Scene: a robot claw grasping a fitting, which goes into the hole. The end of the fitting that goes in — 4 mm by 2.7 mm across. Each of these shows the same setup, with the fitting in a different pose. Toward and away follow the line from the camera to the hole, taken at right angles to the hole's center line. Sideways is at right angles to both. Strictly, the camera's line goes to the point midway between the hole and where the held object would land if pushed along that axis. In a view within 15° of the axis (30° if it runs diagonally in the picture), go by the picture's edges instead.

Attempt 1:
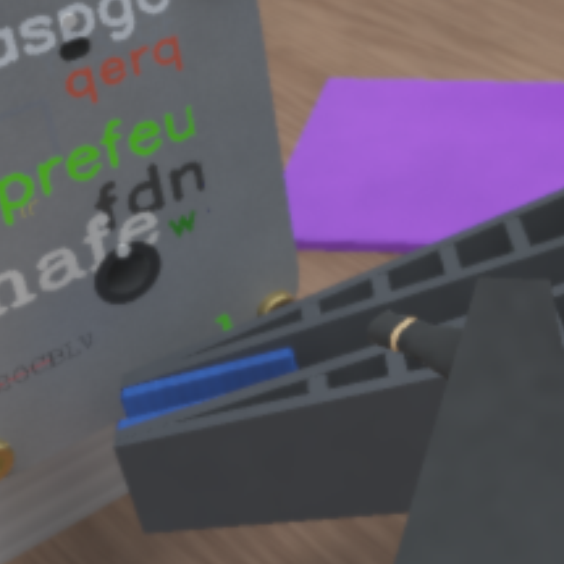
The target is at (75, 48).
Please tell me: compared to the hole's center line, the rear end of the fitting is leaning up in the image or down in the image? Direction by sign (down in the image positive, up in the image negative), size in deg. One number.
-17
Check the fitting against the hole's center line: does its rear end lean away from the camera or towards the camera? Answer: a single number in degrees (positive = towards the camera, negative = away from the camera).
-2
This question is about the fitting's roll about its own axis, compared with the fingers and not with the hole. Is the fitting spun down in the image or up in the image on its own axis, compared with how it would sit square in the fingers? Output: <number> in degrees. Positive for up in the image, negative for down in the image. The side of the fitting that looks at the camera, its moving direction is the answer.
-3

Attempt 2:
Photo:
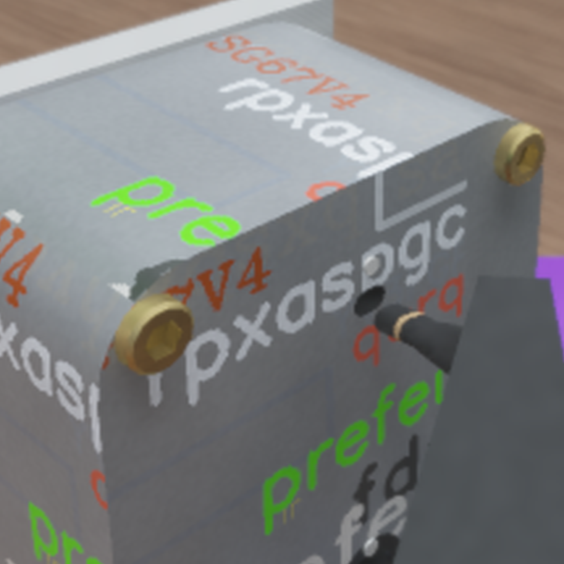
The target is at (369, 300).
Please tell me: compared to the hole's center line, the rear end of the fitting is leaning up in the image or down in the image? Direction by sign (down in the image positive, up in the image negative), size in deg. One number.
-4
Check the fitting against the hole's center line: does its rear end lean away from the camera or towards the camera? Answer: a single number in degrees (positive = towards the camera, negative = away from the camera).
7
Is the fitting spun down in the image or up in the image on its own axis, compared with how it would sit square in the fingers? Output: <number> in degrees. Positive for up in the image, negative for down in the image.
10

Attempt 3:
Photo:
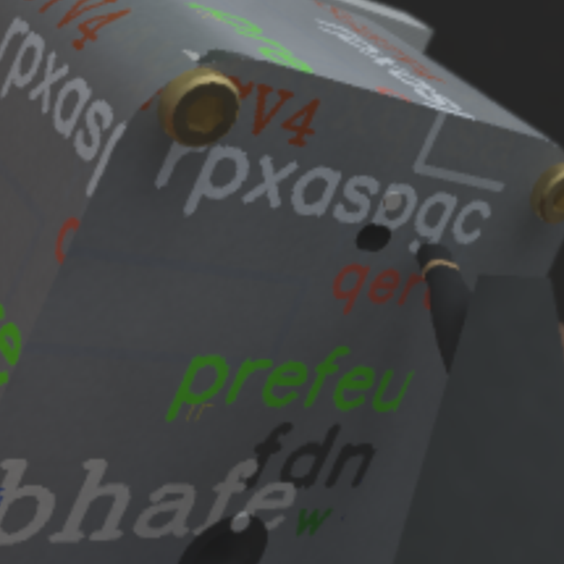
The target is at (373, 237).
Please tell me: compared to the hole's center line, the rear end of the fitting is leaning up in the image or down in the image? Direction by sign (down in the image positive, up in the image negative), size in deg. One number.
16
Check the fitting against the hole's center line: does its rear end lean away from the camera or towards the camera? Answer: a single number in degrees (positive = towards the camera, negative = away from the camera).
9
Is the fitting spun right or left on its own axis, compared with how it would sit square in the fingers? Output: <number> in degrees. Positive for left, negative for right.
-28

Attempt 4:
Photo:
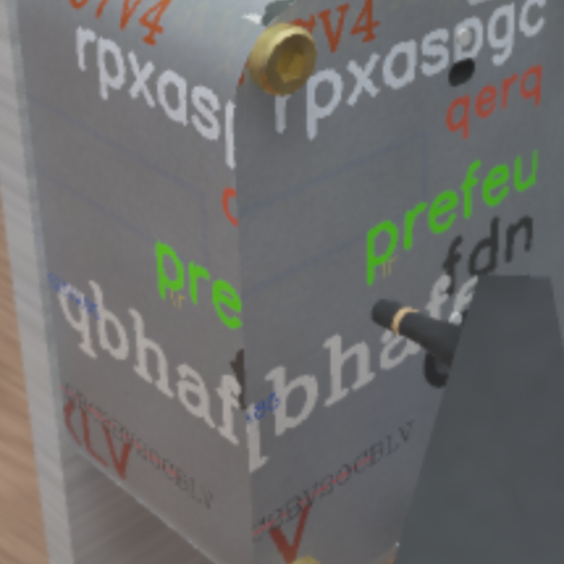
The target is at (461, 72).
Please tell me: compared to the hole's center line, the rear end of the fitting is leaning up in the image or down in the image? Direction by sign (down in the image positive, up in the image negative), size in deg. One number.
-4

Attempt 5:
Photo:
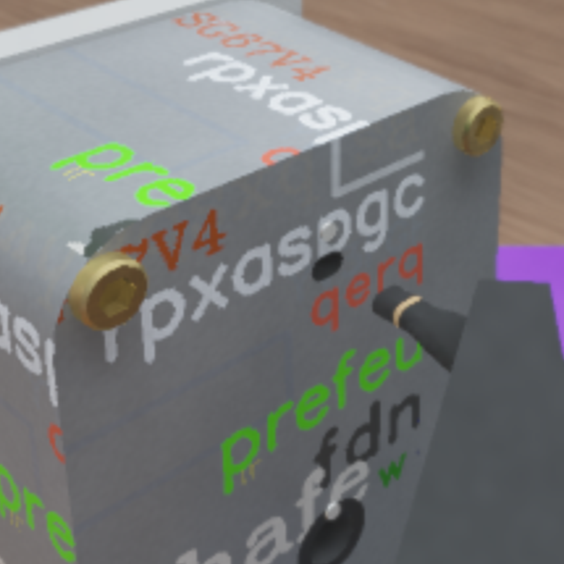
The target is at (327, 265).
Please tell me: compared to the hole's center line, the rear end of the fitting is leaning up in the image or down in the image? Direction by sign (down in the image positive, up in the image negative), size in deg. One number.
0
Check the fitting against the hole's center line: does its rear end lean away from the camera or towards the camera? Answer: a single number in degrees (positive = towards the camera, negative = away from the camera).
0
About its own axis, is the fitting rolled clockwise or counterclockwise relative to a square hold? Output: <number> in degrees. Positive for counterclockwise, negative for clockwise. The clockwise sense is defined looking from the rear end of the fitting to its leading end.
0

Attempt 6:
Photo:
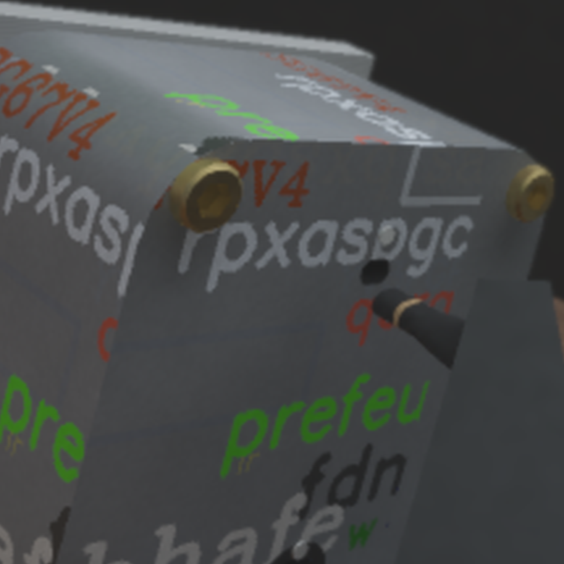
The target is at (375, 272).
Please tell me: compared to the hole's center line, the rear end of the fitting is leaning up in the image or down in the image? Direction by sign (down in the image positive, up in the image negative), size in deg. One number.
-1
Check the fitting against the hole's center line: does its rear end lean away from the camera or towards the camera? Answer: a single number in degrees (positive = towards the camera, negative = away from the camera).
-2
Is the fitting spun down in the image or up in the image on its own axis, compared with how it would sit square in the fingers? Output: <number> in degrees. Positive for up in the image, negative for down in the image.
11

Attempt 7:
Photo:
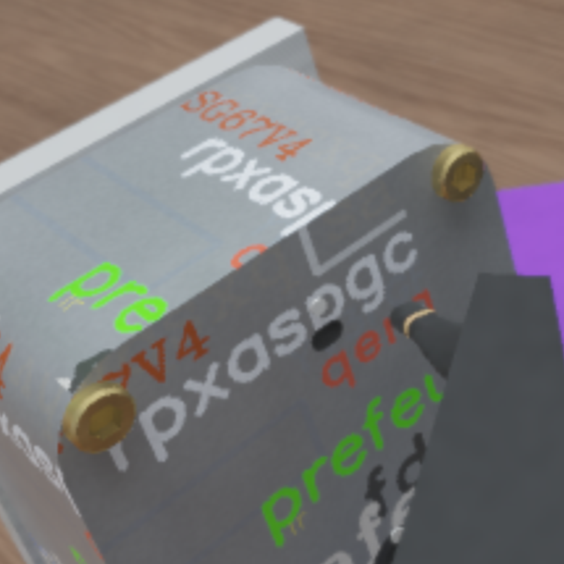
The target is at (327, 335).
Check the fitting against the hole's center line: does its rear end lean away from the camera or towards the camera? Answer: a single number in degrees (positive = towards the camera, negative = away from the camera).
9
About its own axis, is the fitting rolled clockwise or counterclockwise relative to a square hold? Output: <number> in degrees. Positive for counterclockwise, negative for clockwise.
1

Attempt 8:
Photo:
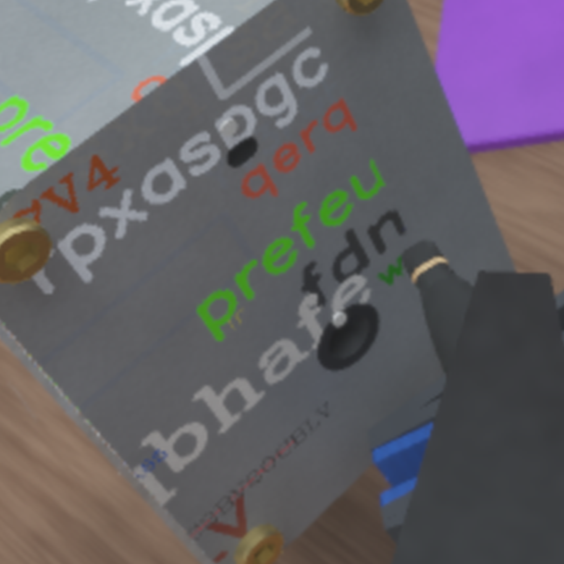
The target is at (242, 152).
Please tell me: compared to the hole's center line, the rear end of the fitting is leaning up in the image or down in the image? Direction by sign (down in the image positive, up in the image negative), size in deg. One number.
15
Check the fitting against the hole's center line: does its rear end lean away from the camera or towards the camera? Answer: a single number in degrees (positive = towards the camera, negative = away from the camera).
6
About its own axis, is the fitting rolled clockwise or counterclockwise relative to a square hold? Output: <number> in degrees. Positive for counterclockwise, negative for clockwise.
24
